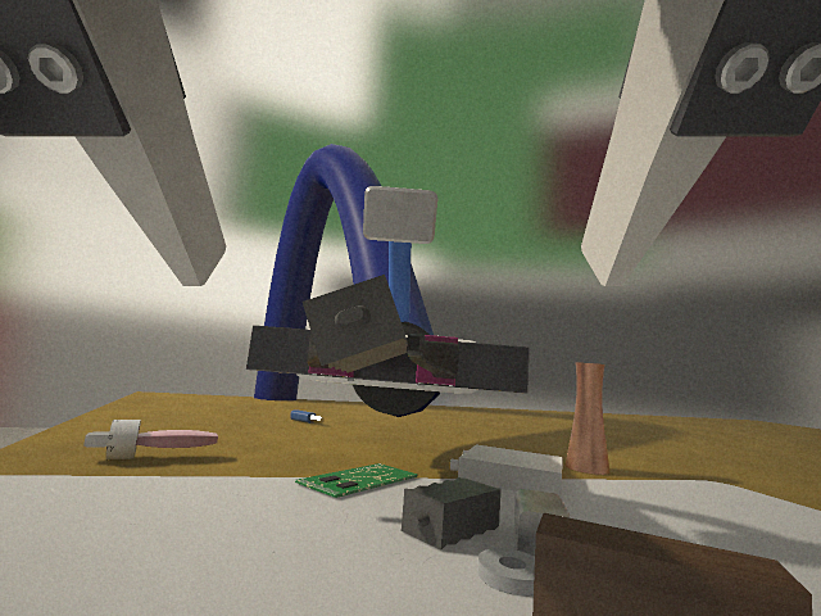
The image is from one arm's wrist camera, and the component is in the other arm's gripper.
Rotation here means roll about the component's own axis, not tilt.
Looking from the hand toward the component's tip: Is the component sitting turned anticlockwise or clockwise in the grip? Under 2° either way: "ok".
Clockwise

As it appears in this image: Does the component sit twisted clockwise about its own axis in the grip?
No
